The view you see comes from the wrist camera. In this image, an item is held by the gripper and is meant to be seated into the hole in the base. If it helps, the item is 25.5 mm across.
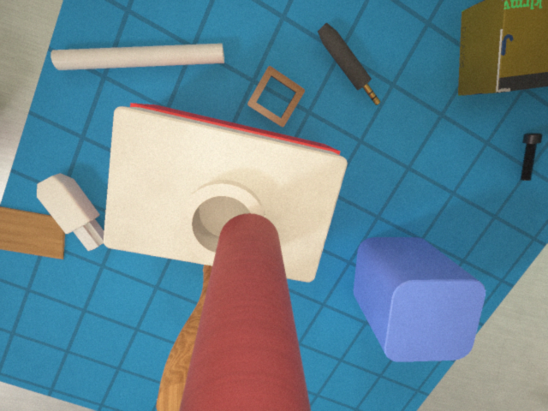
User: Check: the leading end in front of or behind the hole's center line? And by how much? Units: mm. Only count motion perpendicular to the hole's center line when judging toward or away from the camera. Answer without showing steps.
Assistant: behind, 5 mm
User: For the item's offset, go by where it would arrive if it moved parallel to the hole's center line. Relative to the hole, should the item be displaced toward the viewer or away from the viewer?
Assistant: Toward the viewer
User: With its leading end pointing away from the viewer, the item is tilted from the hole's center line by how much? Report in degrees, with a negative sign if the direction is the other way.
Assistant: -3
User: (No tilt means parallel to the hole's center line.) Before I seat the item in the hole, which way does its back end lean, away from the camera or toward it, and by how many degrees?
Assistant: Away from the camera, by 3 degrees.
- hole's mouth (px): (222, 225)
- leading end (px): (249, 241)
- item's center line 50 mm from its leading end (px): (247, 317)
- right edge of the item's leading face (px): (278, 245)
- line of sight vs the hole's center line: 20°
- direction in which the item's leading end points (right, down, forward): [-0.08, -0.34, 0.94]
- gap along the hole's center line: 2 mm
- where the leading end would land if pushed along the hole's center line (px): (249, 239)
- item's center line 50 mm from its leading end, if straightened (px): (246, 309)
